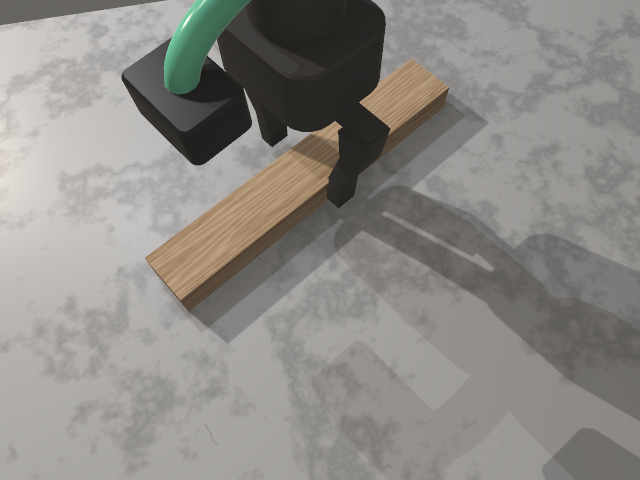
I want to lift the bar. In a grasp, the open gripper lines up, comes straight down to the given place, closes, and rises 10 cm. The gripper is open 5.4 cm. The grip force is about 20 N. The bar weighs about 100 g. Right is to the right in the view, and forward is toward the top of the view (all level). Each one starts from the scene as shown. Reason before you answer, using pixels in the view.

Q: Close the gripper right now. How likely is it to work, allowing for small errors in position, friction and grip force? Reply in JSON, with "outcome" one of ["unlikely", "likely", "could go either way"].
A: Open fingertips: (280, 141) and (335, 191)
Their height above the table: 1.2 cm
Way in: clear.
The fingers overlap it by 0.9 cm from their tips.
Width at the pads: 3.5 cm
Once gripped, the pads press on it head-on.
Weight: about 100 g
Center of mass: (308, 175), 0.3 cm horizontally from the middle of where it's gripped
The pads can hold that.
Answer: {"outcome": "likely"}

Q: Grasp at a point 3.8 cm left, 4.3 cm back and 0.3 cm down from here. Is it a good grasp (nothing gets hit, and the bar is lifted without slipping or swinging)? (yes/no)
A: Open fingertips: (220, 198) and (274, 253)
Their height above the table: 0.9 cm
Way in: clear.
The fingers overlap it by 1.2 cm from their tips.
Width at the pads: 3.5 cm
Once gripped, the pads press on it head-on.
Weight: about 100 g
Center of mass: (308, 175), 5.3 cm horizontally from the middle of where it's gripped
The pads can hold that.
Answer: yes

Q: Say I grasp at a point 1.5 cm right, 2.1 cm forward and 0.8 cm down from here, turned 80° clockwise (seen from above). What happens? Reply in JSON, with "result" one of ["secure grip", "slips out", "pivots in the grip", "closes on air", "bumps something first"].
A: Open fingertips: (305, 173) and (351, 121)
Their height above the table: 0.5 cm
Way in: a finger hits the bar at (312, 165).
Answer: {"result": "bumps something first"}
